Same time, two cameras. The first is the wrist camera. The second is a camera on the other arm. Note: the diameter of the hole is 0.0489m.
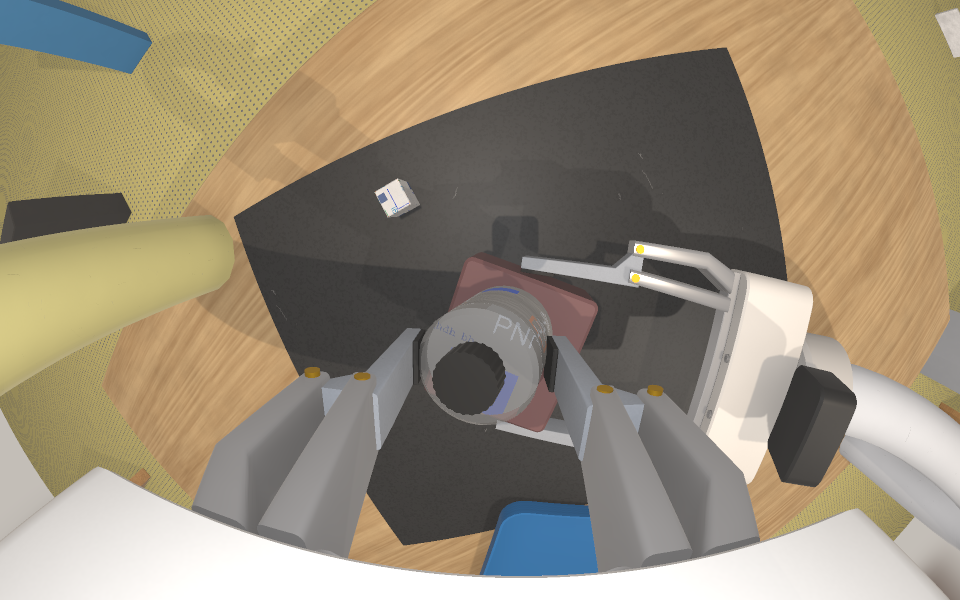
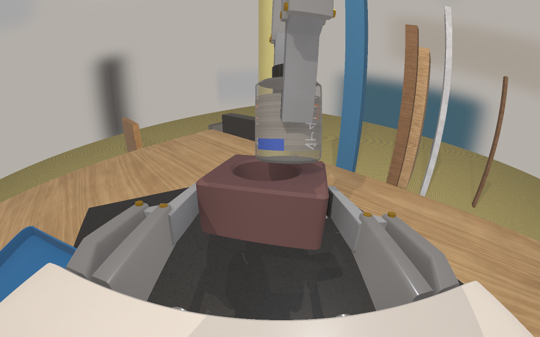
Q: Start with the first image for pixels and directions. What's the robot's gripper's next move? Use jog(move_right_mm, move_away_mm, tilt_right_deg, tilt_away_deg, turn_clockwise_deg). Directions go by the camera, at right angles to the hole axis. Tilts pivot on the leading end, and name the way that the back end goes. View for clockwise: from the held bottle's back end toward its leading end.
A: jog(0.0, 15.6, 8, -2, 0)
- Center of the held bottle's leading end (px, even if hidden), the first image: (505, 331)
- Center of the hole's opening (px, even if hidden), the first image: (499, 355)
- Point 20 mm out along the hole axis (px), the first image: (496, 369)
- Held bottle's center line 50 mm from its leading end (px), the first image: (477, 367)
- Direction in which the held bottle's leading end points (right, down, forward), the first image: [0.27, -0.19, 0.94]
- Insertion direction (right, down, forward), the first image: [0.13, -0.19, 0.97]
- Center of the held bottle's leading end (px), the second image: (288, 159)
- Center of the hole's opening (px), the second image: (266, 167)
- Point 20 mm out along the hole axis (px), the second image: (266, 140)
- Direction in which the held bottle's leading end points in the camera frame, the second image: [0.00, 0.99, 0.17]
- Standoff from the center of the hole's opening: 7.4 mm
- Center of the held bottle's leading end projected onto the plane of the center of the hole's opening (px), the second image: (287, 169)
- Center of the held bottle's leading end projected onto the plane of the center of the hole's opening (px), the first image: (506, 327)
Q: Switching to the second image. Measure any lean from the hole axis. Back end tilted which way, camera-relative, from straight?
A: Away from the camera.
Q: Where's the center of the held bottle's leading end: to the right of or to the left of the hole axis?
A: Right
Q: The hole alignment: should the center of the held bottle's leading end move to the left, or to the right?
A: Left
